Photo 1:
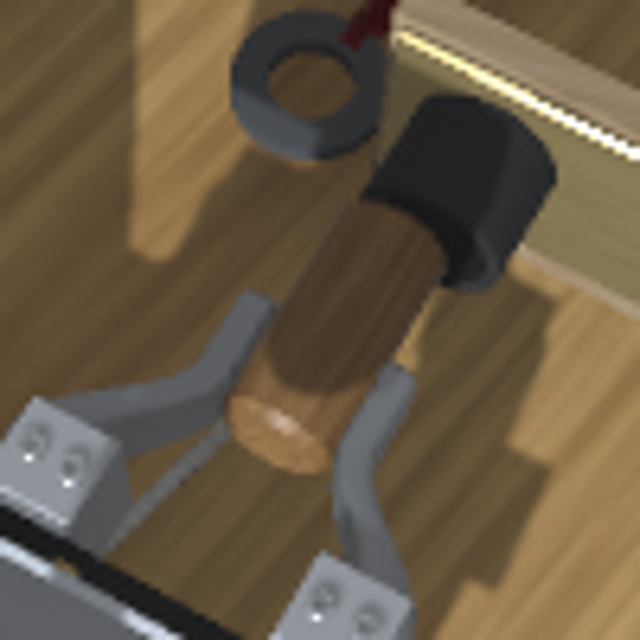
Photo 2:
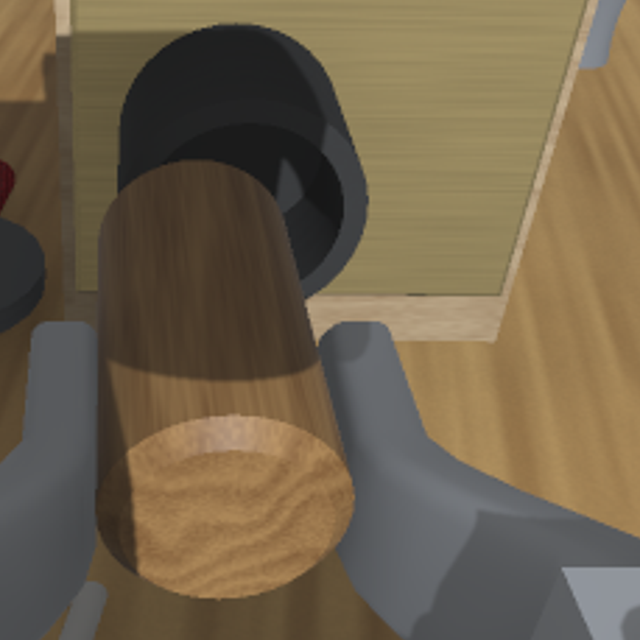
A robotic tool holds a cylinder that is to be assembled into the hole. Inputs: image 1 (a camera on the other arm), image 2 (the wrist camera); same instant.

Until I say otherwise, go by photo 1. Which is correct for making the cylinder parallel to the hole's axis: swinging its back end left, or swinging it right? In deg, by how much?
1.2° left
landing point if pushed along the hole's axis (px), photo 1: x=397, y=232
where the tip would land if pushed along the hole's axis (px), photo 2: x=190, y=235
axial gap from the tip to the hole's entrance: 0.3 mm
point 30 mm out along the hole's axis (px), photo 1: x=347, y=367
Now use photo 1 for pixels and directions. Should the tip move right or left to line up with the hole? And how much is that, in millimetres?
5.5 mm right
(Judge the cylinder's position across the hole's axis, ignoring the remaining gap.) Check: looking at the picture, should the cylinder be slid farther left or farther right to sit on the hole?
Farther right
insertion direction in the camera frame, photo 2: [0.02, -0.64, 0.76]
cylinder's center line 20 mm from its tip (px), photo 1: x=346, y=317
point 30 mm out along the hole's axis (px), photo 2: x=266, y=371
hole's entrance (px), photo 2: x=241, y=217
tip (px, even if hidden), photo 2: x=190, y=237
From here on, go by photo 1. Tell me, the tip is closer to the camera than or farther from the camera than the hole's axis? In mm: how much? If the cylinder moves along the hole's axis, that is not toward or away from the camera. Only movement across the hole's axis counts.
3.6 mm farther
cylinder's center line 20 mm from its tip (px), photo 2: x=202, y=334
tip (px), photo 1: x=396, y=233
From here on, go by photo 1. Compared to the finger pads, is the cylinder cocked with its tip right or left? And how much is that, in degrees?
0.0°
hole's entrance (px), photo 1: x=427, y=240
